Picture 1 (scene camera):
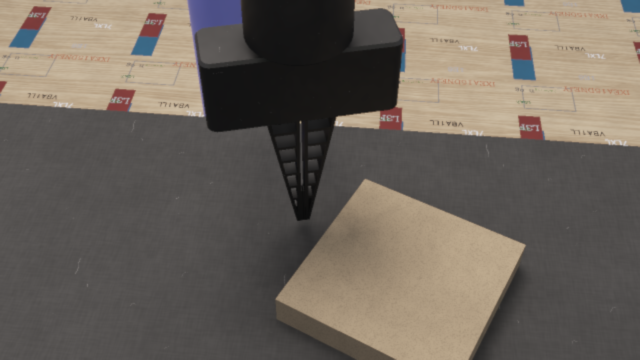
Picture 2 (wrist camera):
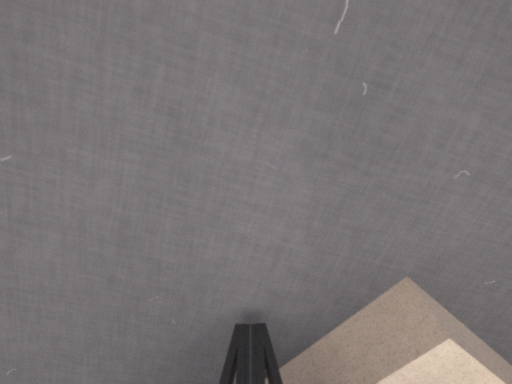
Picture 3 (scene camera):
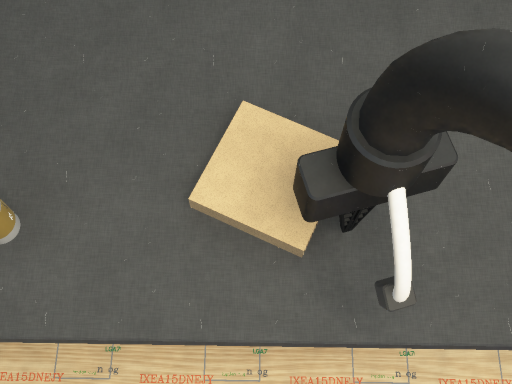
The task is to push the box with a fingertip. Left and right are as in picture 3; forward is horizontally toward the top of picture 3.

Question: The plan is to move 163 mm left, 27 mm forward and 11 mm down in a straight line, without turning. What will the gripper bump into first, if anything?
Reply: The box
